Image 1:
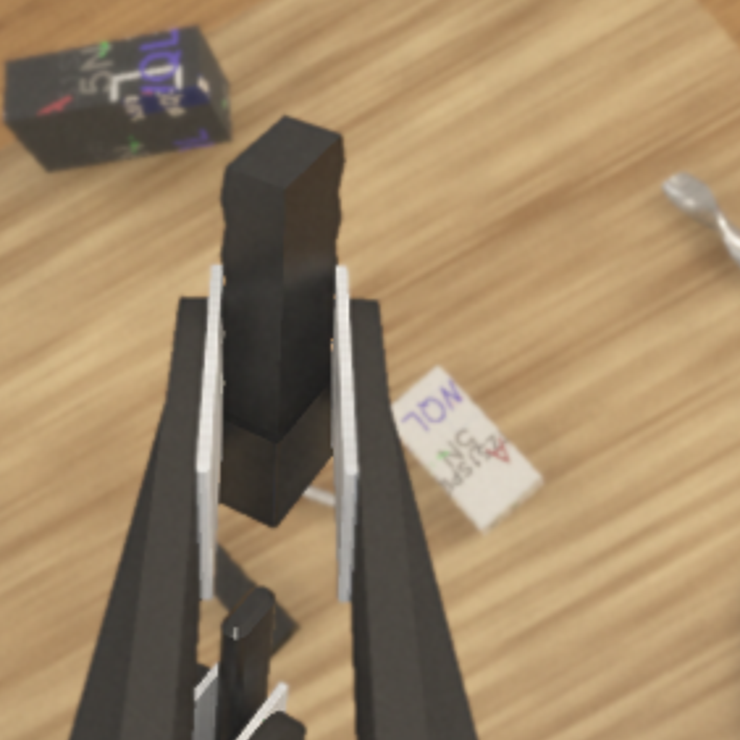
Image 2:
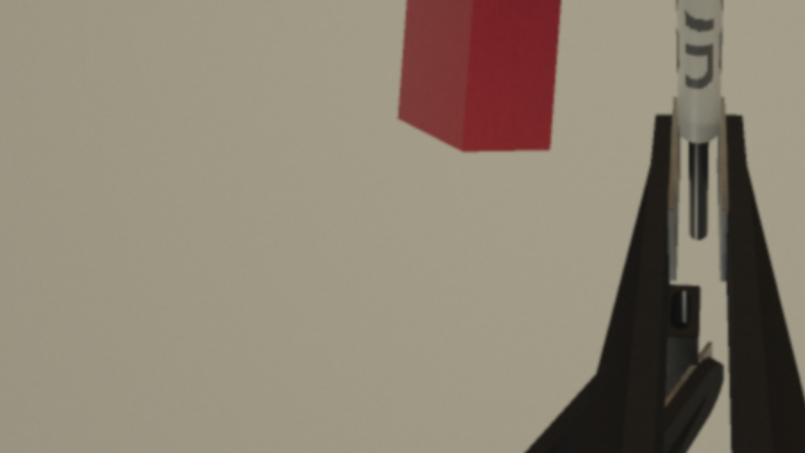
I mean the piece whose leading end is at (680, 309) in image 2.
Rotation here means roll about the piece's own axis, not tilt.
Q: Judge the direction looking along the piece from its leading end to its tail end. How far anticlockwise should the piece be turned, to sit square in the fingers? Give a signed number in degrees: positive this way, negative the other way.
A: -30
